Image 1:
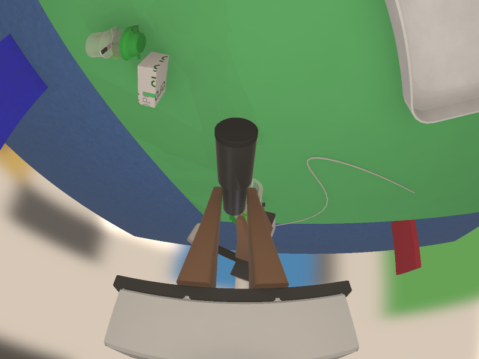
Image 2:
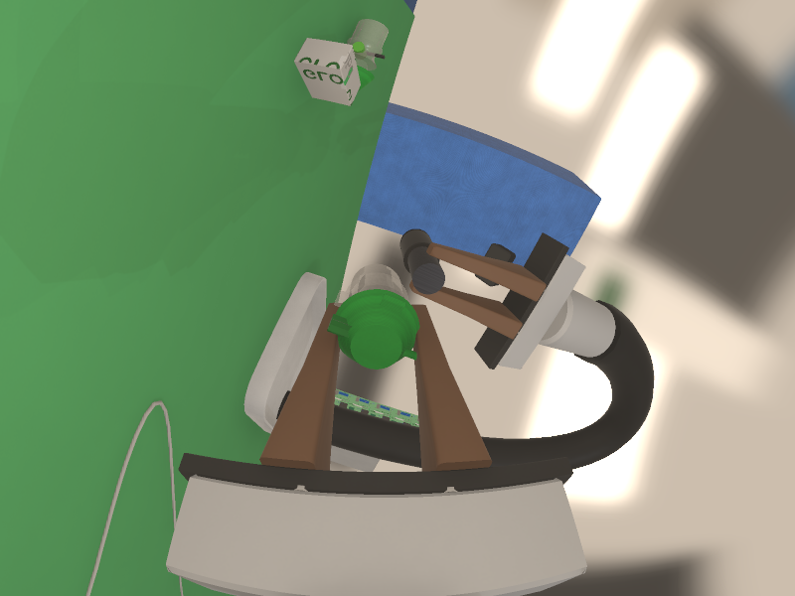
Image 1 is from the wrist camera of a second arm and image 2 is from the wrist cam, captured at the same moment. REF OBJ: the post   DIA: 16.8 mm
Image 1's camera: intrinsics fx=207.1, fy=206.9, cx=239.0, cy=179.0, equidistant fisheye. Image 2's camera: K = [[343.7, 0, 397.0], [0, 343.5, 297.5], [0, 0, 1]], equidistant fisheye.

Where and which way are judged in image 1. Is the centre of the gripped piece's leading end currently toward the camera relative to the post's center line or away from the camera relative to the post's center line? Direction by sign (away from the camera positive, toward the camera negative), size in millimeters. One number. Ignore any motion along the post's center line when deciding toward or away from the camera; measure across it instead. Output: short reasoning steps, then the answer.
Image 1: leading end at (249, 188), post at (234, 206)
Image 2: leading end at (376, 287), post at (428, 279)
Let g be the gap along the axis, d the offset away from image 1's camera, and s the offset to the right in image 1
s ≈ 10.9 mm
In image 1 it looks -15.8 mm out along the axis: 0.54 g - 0.84 d + 0.05 s = -15.8
In image 2 it looks -25.3 mm across the axis (right is positive): -0.74 d - 0.67 s = -25.3
Solving: g = 7.6 mm, d = 24.3 mm
=> 24.3

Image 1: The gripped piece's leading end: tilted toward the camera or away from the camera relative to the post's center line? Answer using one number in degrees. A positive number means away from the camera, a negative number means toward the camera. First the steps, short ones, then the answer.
Leading end at (249, 188)
30 mm back along its center line: (246, 207)
If it were straight, that would be at (247, 206)
The difference has a component of 0.1 px toward the camera
At about 0.86 px/mm, that's 0.1 / 0.86 = 0.1 mm
Its rear end leans asin(0.1 / 30) = 0° that way
=> 0

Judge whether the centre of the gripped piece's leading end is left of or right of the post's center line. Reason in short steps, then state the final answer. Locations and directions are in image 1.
Leading end at (249, 188), post at (234, 206)
Gap along the axis ≈ 7.3 mm
Pushed straight on, it lands at (249, 182)
Its miss has a component of 13.8 px right
Scale that way ≈ 1.26 px/mm
Offset = 13.8 / 1.26 = 11.0 mm
=> Right

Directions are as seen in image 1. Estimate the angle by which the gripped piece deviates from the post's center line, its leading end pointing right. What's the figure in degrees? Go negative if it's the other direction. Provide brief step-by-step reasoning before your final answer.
Leading end at (249, 188)
30 mm back along its center line: (246, 207)
If it were straight, that would be at (247, 206)
The difference has a component of 0.7 px left
At about 1.03 px/mm, that's 0.7 / 1.03 = 0.7 mm
Its rear end leans asin(0.7 / 30) = 1° that way, so its leading end points right
=> 1
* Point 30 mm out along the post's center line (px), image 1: (233, 224)
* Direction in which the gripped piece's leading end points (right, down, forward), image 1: [0.06, -0.65, -0.76]
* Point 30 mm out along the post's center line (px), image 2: (438, 303)
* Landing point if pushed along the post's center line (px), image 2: (376, 282)
